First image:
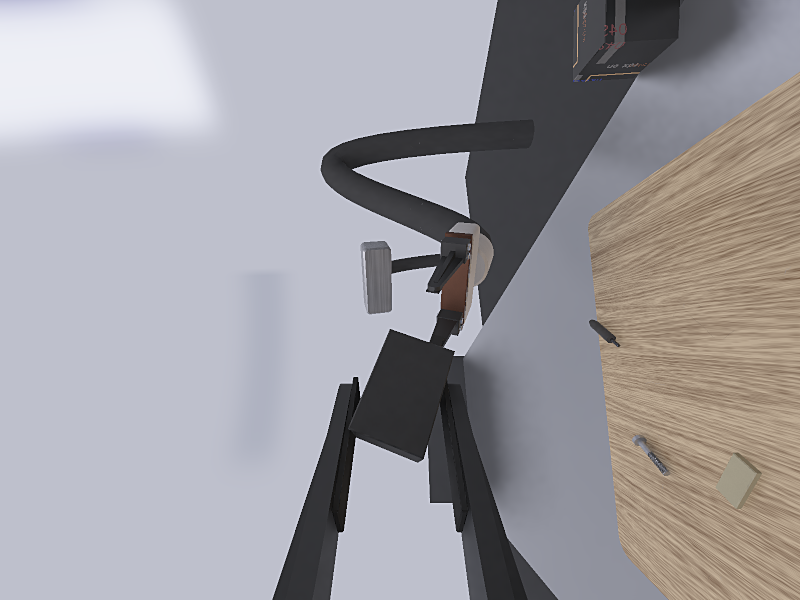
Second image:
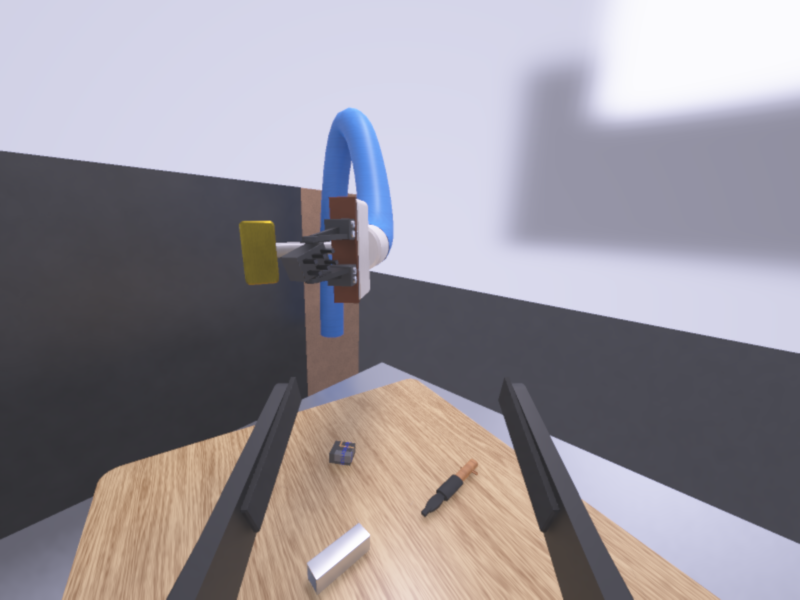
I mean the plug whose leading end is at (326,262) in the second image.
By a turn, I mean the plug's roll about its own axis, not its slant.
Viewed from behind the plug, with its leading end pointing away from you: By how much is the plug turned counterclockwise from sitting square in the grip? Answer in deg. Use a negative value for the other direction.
-20
